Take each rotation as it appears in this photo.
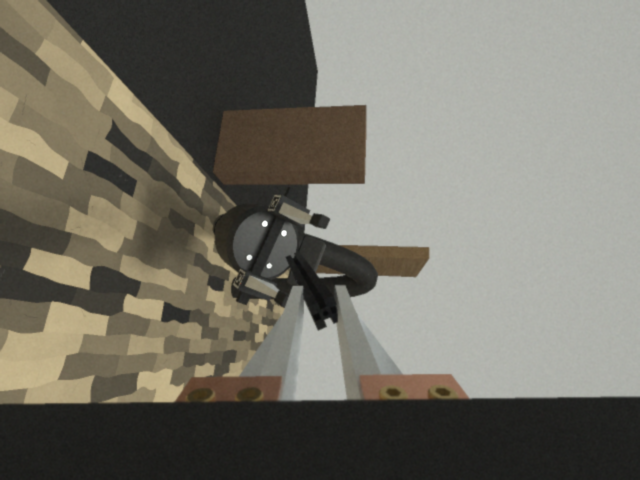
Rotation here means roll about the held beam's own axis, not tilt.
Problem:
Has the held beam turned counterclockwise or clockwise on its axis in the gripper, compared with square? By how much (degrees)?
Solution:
20° counterclockwise

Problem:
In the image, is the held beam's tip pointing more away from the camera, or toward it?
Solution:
Away

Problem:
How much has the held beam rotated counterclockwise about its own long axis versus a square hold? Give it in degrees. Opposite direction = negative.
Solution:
20
